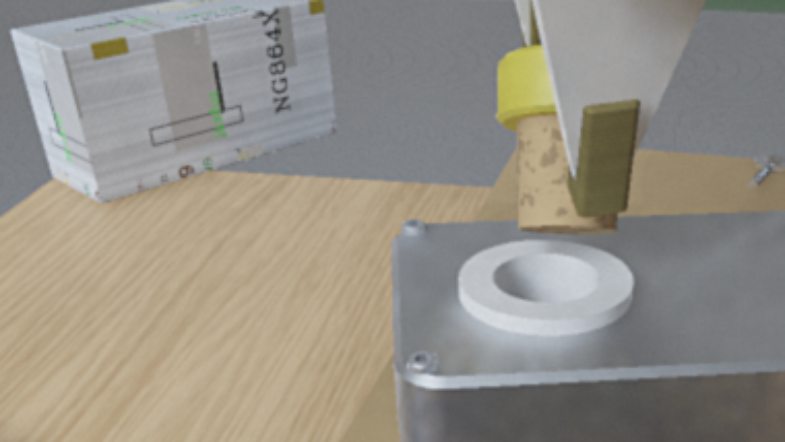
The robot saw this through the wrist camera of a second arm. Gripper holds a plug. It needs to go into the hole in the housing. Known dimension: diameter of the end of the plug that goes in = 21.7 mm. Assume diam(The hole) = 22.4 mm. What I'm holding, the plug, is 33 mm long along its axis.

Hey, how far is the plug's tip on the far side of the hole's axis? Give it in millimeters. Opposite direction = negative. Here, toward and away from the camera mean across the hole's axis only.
+7.2

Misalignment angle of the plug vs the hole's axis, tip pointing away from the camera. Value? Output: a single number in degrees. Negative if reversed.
-29

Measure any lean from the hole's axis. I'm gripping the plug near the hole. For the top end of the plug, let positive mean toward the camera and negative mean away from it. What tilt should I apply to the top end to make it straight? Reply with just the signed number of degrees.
29

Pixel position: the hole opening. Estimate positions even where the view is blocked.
(545, 277)

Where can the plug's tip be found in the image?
(567, 230)

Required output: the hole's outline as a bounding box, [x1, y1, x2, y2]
[492, 253, 599, 302]

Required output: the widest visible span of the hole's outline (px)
107

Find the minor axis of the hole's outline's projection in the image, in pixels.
49

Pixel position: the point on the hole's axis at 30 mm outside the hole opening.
(550, 132)

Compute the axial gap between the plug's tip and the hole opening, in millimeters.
7.4

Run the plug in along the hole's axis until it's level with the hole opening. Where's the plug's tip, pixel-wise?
(565, 262)

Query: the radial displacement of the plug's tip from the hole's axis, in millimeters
8.2
